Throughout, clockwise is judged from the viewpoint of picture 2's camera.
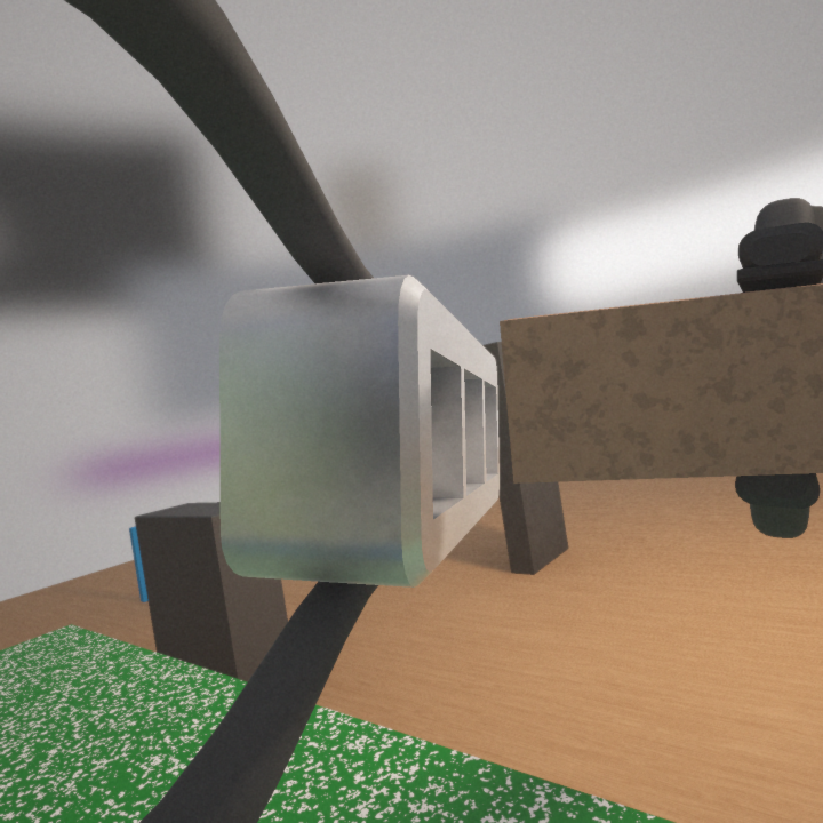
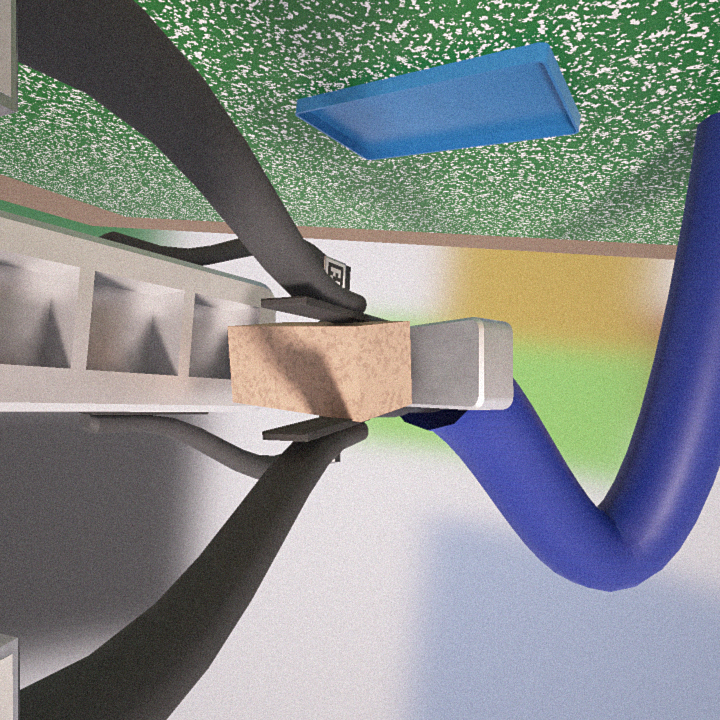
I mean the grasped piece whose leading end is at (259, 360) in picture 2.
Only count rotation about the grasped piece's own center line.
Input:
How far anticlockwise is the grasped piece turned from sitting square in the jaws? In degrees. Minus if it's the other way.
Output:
6.9
